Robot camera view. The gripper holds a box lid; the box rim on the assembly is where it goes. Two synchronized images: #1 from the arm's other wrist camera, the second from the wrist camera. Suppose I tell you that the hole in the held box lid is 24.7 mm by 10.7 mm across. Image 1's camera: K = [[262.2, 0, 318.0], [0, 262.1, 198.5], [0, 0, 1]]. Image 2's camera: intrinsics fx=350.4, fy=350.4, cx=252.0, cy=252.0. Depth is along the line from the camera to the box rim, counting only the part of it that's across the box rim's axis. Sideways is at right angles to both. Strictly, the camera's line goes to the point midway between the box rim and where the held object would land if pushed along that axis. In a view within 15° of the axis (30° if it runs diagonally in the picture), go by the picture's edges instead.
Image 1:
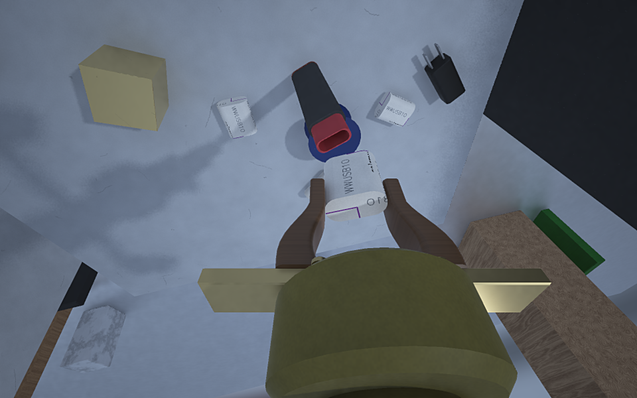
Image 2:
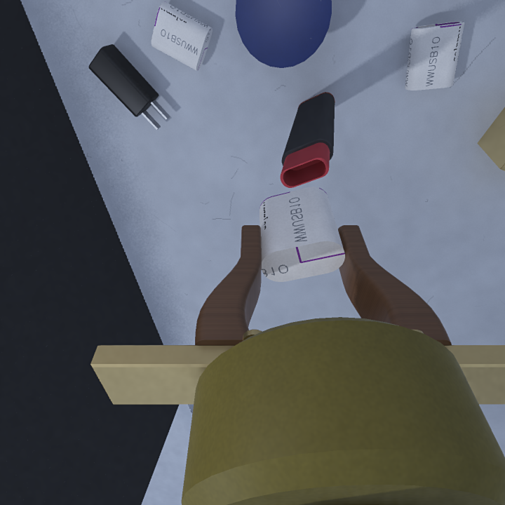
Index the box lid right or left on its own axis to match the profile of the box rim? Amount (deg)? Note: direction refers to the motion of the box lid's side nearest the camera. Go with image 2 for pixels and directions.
left, 11 degrees
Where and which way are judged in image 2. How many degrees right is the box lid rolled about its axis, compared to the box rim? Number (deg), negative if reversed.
11
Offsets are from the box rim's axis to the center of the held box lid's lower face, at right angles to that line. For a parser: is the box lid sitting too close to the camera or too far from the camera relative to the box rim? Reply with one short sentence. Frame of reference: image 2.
It is too far from the camera.
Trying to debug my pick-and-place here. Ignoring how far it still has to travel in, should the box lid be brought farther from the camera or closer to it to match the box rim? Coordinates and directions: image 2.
Closer
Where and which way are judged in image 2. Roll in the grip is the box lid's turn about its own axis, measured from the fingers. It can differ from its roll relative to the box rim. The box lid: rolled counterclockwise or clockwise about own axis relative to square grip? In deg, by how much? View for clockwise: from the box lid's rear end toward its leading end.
counterclockwise, 16 degrees
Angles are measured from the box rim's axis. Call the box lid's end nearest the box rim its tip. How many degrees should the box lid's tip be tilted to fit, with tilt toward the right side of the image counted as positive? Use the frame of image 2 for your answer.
11°
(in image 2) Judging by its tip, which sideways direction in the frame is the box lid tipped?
Left
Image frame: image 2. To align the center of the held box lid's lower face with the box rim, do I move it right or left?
right
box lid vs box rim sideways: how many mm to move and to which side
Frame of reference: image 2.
1.8 mm, right
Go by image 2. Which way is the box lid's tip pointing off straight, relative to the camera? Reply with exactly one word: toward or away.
toward
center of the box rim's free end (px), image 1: [333, 141]
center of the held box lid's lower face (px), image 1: [349, 165]
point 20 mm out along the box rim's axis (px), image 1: [341, 159]
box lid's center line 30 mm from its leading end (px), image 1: [354, 200]
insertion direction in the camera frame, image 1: [-0.19, -0.70, 0.69]
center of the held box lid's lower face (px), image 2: [293, 206]
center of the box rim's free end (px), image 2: [304, 173]
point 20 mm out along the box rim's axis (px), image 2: [300, 192]
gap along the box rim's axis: 28.9 mm
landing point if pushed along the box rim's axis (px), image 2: [299, 177]
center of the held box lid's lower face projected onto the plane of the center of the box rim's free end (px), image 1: [337, 137]
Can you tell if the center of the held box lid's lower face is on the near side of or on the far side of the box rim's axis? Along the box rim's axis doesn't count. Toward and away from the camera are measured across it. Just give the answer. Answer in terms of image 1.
near side
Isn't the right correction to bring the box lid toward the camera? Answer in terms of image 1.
No
